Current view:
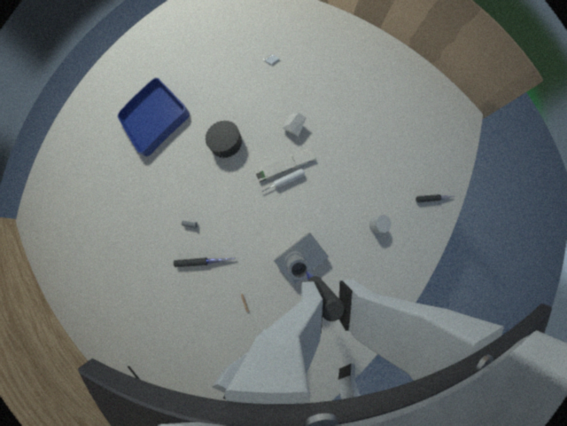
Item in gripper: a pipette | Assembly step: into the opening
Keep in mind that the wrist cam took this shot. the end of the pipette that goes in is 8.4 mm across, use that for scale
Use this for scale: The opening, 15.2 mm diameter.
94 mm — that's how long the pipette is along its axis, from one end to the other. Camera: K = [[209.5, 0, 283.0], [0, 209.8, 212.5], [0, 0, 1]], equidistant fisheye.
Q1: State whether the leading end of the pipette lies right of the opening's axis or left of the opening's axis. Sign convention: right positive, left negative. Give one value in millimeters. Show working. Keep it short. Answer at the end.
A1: Leading end at (307,272), opening at (299,269)
Gap along the axis ≈ 19.1 mm
Pushed straight in, it lands at (304,268)
Its miss has a component of 5.4 px right
Scale that way ≈ 1.04 px/mm
Offset = 5.4 / 1.04 = 5.2 mm
Answer: +5.2
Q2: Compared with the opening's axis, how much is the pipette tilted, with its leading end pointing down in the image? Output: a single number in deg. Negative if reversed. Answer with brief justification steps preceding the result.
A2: Leading end at (307,272)
50 mm back along its center line: (316,286)
If it were straight, that would be at (316,286)
The difference has a component of 0.0 px up in the image
At about 1.51 px/mm, that's 0.0 / 1.51 = 0.0 mm
Its rear end leans asin(0.0 / 50) = 0° that way
Answer: 0
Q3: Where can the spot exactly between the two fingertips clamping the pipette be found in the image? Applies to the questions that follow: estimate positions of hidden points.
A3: (327,300)
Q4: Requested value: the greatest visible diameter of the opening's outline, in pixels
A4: 16 px
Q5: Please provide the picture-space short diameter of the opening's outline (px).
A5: 15 px
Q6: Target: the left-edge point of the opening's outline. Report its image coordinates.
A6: (291,270)
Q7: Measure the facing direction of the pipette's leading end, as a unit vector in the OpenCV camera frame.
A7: [-0.01, 0.10, 1.00]
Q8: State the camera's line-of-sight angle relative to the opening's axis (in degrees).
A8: 11 deg
